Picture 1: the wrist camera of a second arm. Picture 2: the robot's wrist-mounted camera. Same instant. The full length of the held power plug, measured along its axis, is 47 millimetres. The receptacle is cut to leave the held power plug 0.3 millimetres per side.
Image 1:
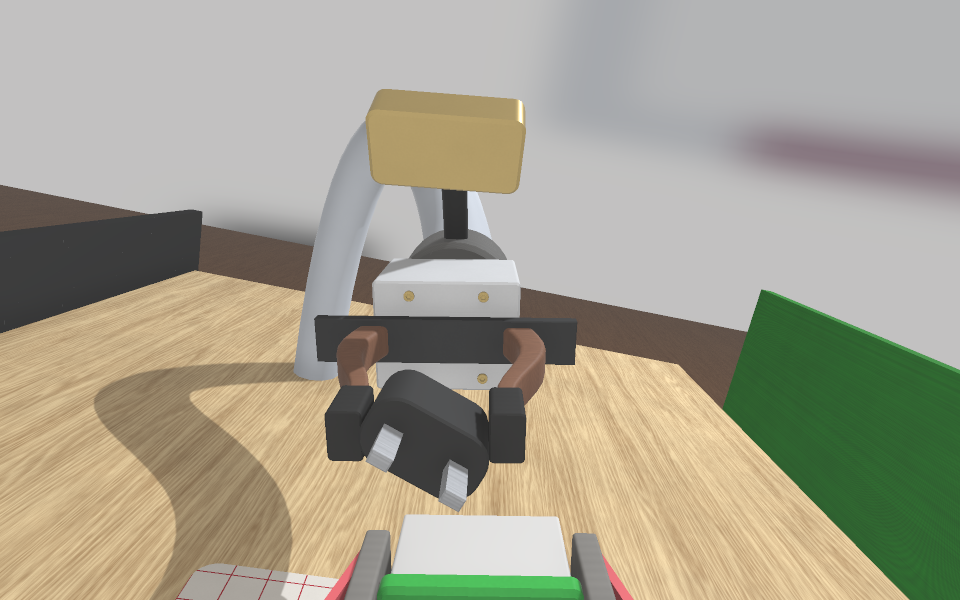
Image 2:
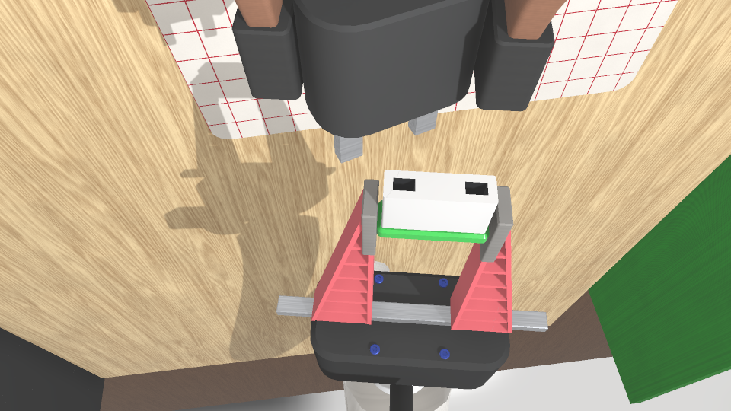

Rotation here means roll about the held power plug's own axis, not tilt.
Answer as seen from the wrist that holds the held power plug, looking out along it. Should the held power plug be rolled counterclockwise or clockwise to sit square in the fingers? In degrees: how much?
Clockwise, 29.9°
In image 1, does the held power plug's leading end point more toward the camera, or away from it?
Toward
